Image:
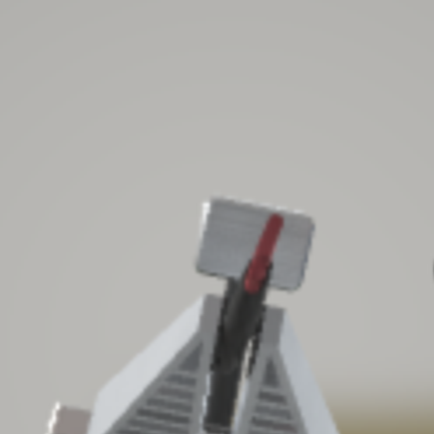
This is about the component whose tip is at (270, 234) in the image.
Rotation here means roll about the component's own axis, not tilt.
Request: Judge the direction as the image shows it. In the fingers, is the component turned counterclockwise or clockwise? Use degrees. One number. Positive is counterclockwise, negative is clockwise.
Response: -10

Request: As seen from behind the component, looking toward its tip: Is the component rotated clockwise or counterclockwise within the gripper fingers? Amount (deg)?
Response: counterclockwise, 10°

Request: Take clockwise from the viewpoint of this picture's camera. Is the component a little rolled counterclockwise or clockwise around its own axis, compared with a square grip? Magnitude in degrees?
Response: clockwise, 10°

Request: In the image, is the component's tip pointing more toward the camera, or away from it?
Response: toward
